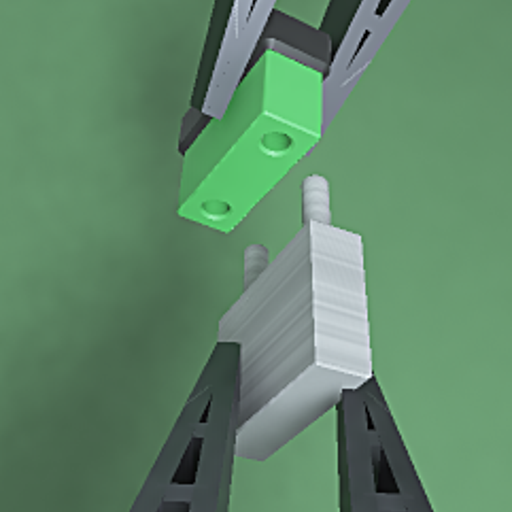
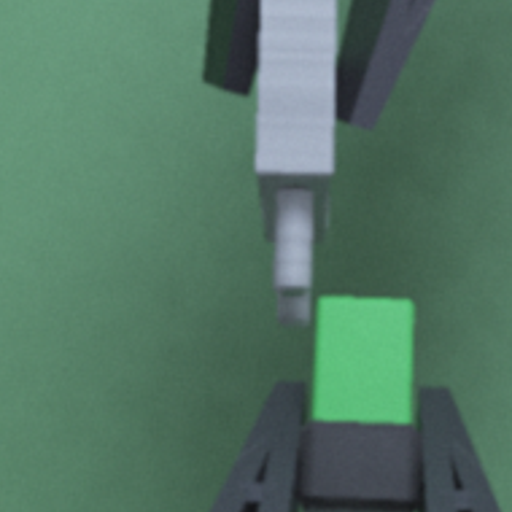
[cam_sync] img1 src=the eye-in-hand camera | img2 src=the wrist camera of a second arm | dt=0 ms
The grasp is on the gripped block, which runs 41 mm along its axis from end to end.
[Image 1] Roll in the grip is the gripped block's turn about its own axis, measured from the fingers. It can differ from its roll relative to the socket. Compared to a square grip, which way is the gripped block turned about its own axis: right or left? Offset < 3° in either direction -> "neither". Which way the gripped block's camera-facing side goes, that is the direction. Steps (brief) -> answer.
Across its leading end, its midline runs from (273, 213) to (294, 221)
Square in the fingers, that would run from (271, 217) to (296, 217)
So it's rolled about 28° right
So: Right
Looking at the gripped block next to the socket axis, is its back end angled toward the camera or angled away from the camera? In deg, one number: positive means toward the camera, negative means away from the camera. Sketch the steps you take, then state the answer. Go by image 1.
If it were straight, the gripped block would be seen about 54° from end-on
It's seen about 51° from end-on
Its back end leans 54 - 51 = 3° toward the camera, so its leading end points away from the camera
So: 3
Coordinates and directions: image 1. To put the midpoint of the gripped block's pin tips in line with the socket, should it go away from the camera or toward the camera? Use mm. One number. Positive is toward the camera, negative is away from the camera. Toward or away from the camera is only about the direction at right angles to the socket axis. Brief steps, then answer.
Image 1: leading end at (284, 217), socket at (244, 178)
Image 2: leading end at (292, 310), socket at (364, 331)
Let g be the gap along the axis, d the offset away from image 1's camera, and s the offset to the right in image 1
s ≈ 7.8 mm
In image 1 it looks 6.6 mm out along the axis: 0.78 g + 0.62 d - 0.02 s = 6.6
In image 2 it looks 2.5 mm out along the axis: 0.97 g - 0.21 d + 0.11 s = 2.5
Solving: g = 3.2 mm, d = 6.9 mm
So: 6.9
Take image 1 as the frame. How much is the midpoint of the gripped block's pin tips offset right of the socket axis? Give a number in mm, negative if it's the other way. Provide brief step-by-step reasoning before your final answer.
Leading end at (284, 217), socket at (244, 178)
Gap along the axis ≈ 3.1 mm
Pushed straight in, it lands at (284, 204)
Its miss has a component of 41.8 px right
Scale that way ≈ 5.37 px/mm
Offset = 41.8 / 5.37 = 7.8 mm
So: 7.8
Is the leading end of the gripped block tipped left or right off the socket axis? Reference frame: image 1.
Left
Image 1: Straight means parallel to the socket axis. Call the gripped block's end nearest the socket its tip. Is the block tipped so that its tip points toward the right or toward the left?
Its tip points toward the left.
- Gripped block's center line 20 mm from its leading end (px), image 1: (285, 307)
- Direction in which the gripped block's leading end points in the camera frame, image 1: [0.00, -0.80, 0.60]
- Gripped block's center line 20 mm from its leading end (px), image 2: (296, 173)
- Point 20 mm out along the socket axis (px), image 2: (369, 193)
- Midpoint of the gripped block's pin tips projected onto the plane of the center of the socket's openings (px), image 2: (291, 332)
